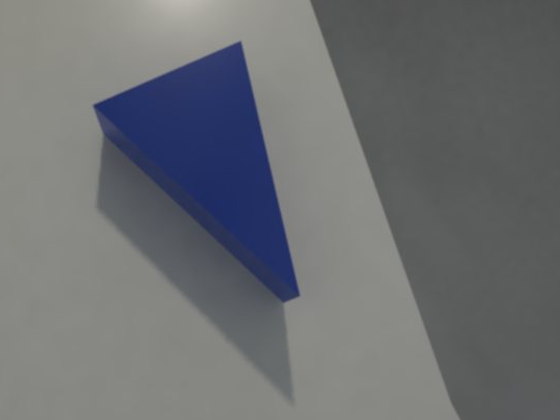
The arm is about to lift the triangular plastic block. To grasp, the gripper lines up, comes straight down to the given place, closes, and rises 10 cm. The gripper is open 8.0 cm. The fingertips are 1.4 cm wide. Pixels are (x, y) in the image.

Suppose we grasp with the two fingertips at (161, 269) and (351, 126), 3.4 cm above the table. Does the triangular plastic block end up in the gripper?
No
